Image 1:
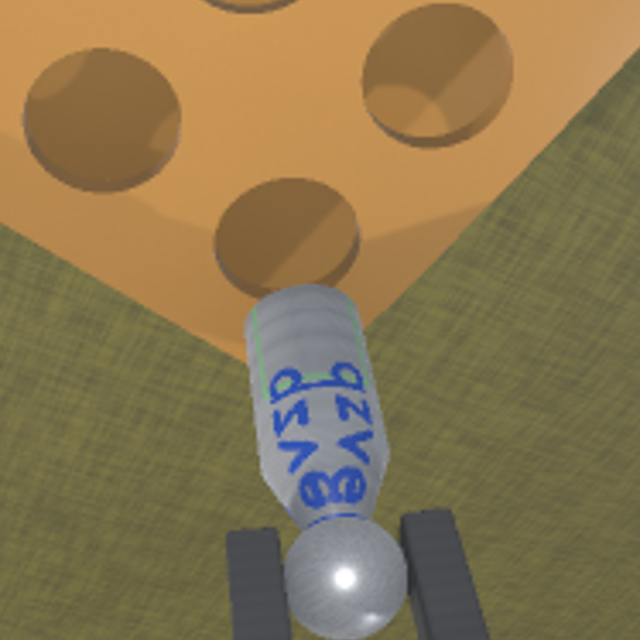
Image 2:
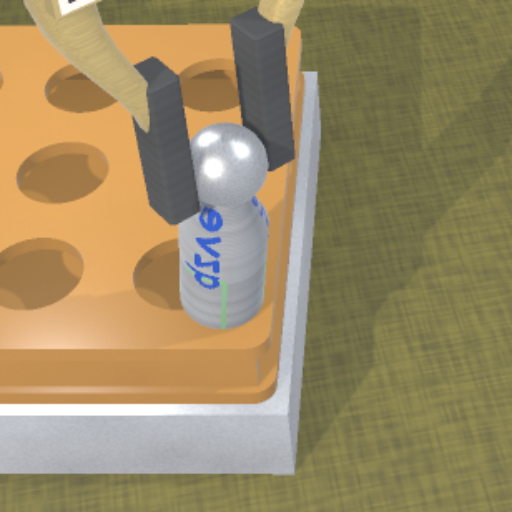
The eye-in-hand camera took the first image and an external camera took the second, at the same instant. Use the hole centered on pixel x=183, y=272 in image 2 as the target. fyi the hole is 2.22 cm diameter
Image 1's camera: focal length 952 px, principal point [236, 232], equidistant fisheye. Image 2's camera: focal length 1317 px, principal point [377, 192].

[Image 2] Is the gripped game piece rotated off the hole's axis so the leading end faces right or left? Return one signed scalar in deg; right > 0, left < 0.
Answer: -5
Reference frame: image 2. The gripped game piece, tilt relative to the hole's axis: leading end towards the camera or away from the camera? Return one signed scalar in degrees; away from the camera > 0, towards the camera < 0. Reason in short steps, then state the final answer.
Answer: If it were straight, the gripped game piece would be seen about 43° from end-on
It's seen about 34° from end-on
Its back end leans 43 - 34 = 9° towards the camera, so its leading end points away from the camera
=> 9
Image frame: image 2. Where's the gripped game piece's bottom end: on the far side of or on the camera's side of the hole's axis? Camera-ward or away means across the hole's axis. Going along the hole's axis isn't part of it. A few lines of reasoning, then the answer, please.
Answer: Image 2: leading end at [222, 295], hole at [183, 272]
Image 1: leading end at [301, 322], hole at [287, 242]
Let g be the gap along the axis, d the offset away from image 2's camera, and s the offset to the right in image 2
s ≈ 7.5 mm
In image 2 it looks -6.3 mm out along the axis: 0.7 g + 0.72 d - 0.01 s = -6.3
In image 1 it looks 12.5 mm out along the axis: 0.55 g - 0.68 d + 0.49 s = 12.5
Solving: g = 2.4 mm, d = -11.0 mm
=> camera's side
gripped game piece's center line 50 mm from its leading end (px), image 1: [351, 619]
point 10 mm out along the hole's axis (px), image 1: [295, 280]
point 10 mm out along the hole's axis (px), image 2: [177, 240]
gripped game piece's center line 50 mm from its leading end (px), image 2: [226, 144]
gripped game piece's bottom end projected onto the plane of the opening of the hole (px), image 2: [223, 302]
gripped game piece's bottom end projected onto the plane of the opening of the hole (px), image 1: [299, 312]
